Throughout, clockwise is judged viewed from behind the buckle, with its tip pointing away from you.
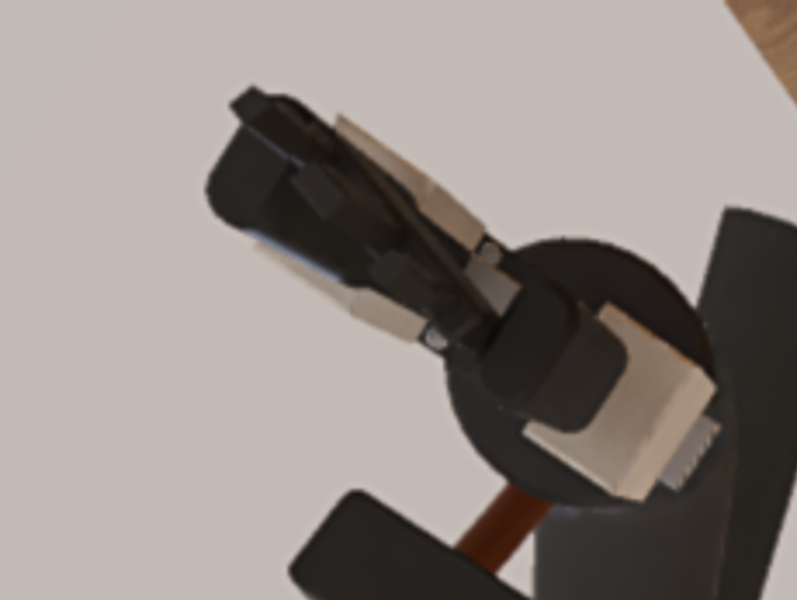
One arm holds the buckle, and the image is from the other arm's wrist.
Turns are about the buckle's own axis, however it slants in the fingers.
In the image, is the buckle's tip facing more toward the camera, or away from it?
toward
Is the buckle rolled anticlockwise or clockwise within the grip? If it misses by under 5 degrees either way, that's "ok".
anticlockwise
